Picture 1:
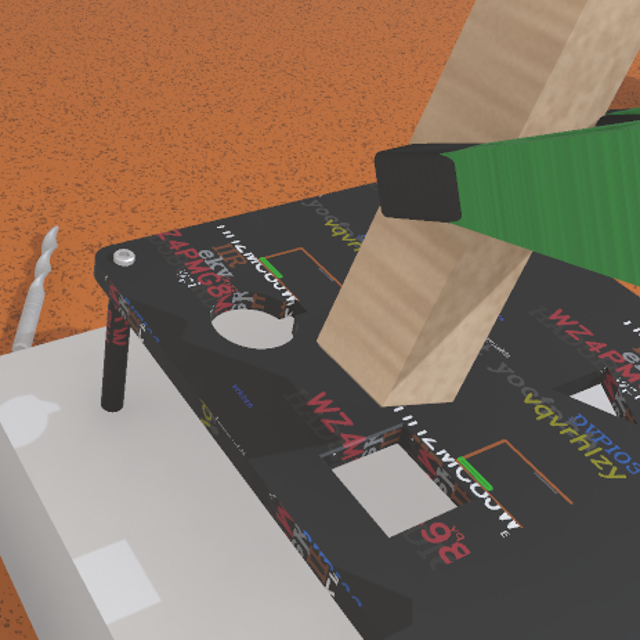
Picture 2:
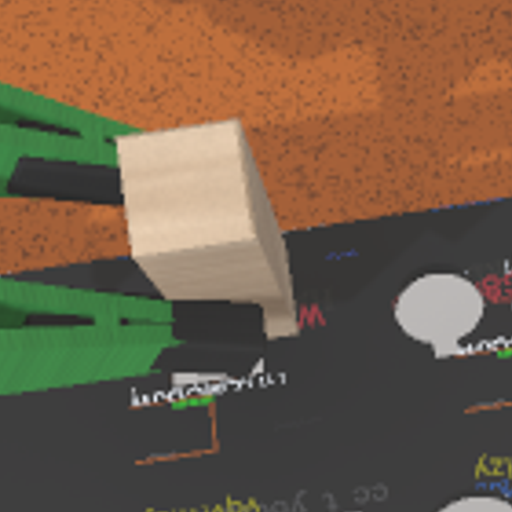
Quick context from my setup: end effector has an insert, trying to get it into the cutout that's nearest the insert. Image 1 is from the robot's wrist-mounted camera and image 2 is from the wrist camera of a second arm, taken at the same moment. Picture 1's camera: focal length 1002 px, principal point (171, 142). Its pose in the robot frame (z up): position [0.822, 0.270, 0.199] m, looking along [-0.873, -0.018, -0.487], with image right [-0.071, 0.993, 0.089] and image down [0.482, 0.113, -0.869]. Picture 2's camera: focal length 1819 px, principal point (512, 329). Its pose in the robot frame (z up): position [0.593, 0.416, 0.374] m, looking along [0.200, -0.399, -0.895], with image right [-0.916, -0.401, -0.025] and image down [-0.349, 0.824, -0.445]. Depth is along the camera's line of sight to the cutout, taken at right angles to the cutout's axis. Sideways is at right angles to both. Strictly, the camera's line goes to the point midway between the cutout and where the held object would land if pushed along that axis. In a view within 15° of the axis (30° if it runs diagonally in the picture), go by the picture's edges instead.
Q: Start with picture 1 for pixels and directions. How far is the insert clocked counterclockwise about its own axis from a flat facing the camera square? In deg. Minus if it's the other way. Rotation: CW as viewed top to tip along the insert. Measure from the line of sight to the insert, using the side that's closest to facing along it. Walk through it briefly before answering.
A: Across its tip, its midline runs from (352, 345) to (414, 404)
Square to the camera, that would run from (339, 350) to (427, 398)
So it's rolled about 35° clockwise
=> -35

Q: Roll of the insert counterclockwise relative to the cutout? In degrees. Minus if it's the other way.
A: 1

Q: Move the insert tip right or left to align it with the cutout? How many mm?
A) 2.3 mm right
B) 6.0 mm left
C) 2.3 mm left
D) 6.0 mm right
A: D

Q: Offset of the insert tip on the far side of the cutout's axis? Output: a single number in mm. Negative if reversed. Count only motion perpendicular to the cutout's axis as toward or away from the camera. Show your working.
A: Picture 1: tip at (382, 374), cutout at (396, 476)
Picture 2: tip at (246, 296), cutout at (213, 337)
Let g be the gap along the axis, d the offset away from picture 1's camera, and s the offset to the right in picture 1
s ≈ -6.0 mm
In picture 1 it looks 13.9 mm out along the axis: 0.71 g + 0.7 d + 0.02 s = 13.9
In picture 2 it looks 4.6 mm out along the axis: 0.47 g - 0.79 d - 0.39 s = 4.6
Solving: g = 14.2 mm, d = 5.6 mm
=> 5.6

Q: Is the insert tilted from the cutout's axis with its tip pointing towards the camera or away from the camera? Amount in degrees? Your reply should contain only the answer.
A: Towards, 15 degrees

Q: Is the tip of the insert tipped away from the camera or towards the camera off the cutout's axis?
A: Towards
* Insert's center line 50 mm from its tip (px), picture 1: (527, 83)
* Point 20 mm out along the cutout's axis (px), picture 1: (423, 380)
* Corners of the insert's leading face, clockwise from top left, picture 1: (319, 346), (383, 345), (446, 402), (381, 407)
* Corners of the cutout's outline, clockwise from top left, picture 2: (163, 304), (254, 290), (263, 371), (170, 386)
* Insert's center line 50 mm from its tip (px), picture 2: (214, 238)
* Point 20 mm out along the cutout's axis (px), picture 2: (193, 286)
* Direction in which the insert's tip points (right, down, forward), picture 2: [-0.05, 0.15, 0.99]
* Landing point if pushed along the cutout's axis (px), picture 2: (258, 332)
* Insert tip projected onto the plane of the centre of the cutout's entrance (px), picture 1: (365, 440)
